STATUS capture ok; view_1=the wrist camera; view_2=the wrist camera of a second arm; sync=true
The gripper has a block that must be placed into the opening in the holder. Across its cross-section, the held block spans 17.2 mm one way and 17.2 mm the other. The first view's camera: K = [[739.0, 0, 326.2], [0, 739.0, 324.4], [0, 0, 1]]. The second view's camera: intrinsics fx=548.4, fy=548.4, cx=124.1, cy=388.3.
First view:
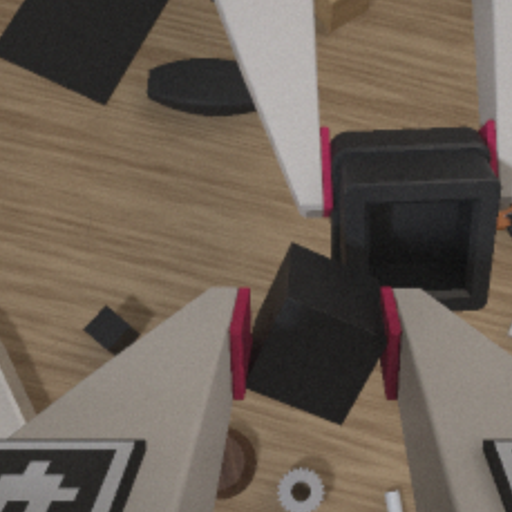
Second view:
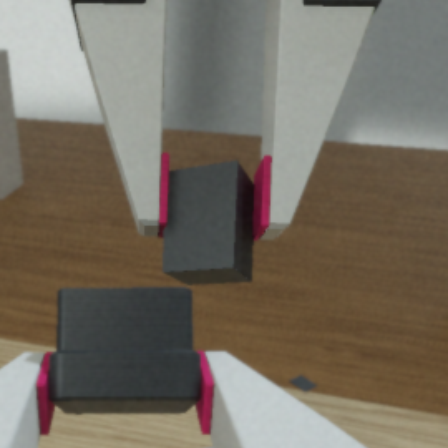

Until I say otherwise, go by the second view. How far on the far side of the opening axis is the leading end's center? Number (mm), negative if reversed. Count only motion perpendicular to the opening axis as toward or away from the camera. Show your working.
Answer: The second view: leading end at (208, 277), opening at (124, 306)
The first view: leading end at (315, 300), opening at (420, 252)
Let g be the gap along the axis, d the offset away from the second view's camera, and s the offset to the right in the second view
s ≈ 20.1 mm
In the second view it looks 6.9 mm out along the axis: 0.96 g - 0.28 d + 0.02 s = 6.9
In the first view it looks 2.1 mm out along the axis: 0.51 g + 0.79 d - 0.34 s = 2.1
Solving: g = 8.5 mm, d = 5.8 mm
Answer: +5.8
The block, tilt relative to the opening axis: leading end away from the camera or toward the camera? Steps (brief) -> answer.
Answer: Leading end at (208, 277)
20 mm back along its center line: (211, 195)
If it were straight, that would be at (206, 200)
The difference has a component of 5.5 px toward the camera
At about 1.96 px/mm, that's 5.5 / 1.96 = 2.8 mm
Its tail end leans asin(2.8 / 20) = 8° that way, so its leading end points away from the camera
Answer: away
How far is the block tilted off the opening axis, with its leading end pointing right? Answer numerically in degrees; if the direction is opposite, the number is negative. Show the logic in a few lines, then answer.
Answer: Leading end at (208, 277)
20 mm back along its center line: (211, 195)
If it were straight, that would be at (206, 200)
The difference has a component of 4.3 px right
At about 4.09 px/mm, that's 4.3 / 4.09 = 1.1 mm
Its tail end leans asin(1.1 / 20) = 3° that way, so its leading end points left
Answer: -3
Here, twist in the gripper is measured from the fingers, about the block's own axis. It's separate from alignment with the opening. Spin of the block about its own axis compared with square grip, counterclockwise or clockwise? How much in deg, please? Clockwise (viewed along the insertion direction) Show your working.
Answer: Across its leading end, its midline runs from (175, 279) to (243, 275)
Square in the fingers, that would run from (173, 276) to (243, 278)
So it's rolled about 25° clockwise
Answer: clockwise, 25 degrees
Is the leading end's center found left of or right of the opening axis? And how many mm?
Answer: right, 20.1 mm
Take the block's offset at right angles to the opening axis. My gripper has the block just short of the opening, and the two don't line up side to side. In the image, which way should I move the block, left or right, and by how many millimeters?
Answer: Left, 20.1 mm
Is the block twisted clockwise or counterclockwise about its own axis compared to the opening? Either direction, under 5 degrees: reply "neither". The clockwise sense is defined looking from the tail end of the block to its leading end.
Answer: clockwise
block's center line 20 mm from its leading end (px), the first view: (315, 352)
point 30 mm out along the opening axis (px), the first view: (451, 344)
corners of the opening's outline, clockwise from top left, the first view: (370, 208), (474, 203), (465, 292), (369, 297)
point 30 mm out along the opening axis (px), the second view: (124, 185)
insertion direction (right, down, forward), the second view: [0.00, 0.99, -0.14]
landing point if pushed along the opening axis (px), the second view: (209, 311)
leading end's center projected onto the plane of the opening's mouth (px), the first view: (313, 276)
